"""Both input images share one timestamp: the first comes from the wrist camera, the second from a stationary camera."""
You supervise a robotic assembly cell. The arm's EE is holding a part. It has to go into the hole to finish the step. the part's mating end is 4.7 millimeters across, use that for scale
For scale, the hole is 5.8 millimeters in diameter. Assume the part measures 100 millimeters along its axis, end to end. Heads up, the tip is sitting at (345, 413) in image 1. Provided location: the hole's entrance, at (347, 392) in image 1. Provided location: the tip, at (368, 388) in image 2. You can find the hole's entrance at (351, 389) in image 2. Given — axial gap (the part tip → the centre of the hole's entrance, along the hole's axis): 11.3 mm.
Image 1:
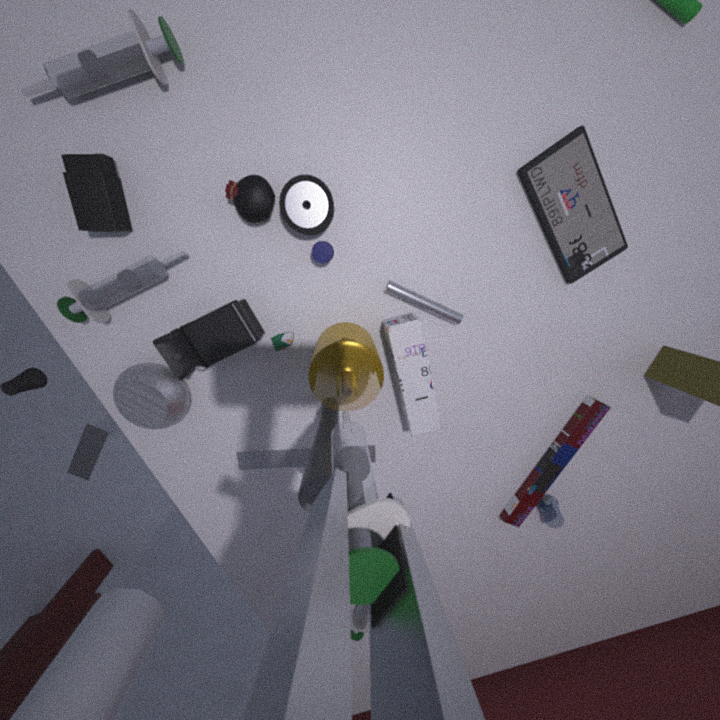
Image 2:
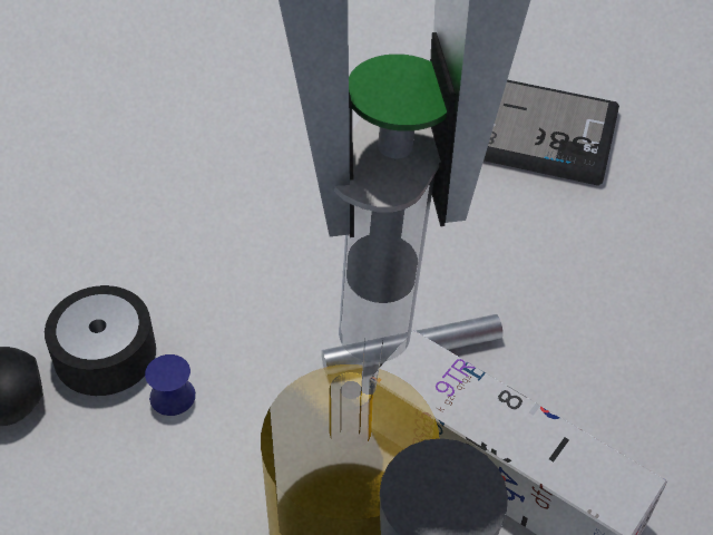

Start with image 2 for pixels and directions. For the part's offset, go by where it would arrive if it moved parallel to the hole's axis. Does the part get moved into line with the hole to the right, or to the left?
left
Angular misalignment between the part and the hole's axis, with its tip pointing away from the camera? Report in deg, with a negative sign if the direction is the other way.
-1
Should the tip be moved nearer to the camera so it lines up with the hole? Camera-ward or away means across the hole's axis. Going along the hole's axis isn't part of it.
No
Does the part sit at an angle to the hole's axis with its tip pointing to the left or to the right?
Left
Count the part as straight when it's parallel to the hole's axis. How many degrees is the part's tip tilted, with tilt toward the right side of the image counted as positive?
-2°
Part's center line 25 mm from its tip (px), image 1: (348, 437)
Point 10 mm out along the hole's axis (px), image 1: (347, 399)
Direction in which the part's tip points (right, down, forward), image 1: [-0.09, -0.32, 0.94]
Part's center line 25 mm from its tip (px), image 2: (375, 329)
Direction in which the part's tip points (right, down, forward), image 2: [-0.05, 0.66, 0.75]
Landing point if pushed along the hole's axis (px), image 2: (367, 412)
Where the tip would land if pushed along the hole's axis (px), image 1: (345, 404)
